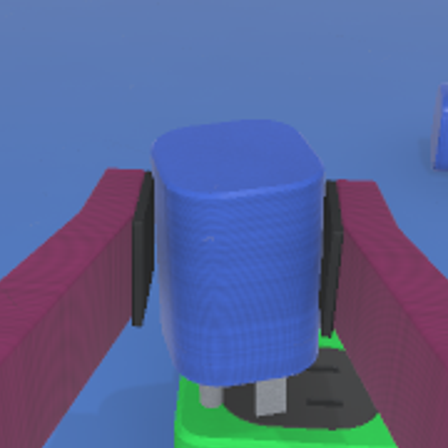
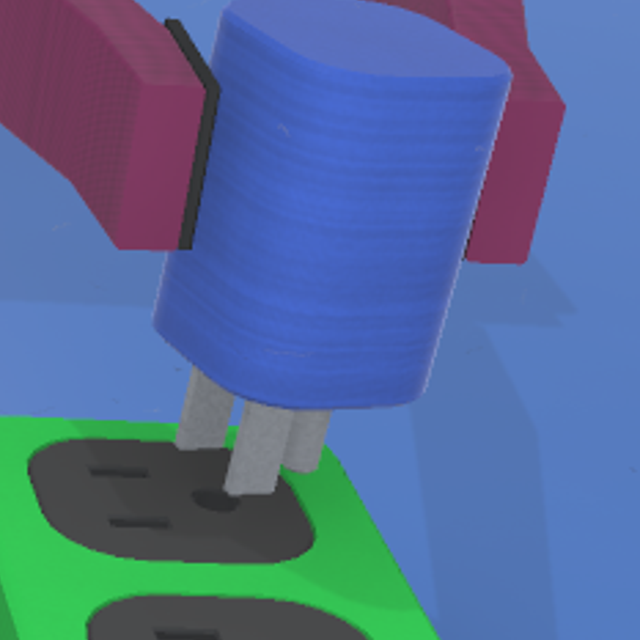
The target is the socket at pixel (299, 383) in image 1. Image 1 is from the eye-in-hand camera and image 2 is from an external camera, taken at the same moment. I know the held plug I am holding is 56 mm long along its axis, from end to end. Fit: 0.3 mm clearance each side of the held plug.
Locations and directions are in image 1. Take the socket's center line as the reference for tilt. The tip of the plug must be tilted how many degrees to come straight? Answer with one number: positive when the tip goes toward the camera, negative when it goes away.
+2.8°
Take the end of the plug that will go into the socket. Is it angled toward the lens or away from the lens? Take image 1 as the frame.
Away from the lens
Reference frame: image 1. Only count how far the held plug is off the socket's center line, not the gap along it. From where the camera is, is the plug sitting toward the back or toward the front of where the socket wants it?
front
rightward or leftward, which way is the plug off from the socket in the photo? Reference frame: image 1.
leftward
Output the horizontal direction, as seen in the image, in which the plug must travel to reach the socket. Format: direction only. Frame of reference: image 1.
right
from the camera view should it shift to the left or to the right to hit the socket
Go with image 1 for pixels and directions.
to the right
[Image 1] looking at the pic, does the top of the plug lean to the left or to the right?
left
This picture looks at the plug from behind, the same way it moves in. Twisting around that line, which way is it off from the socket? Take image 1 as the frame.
Counterclockwise.
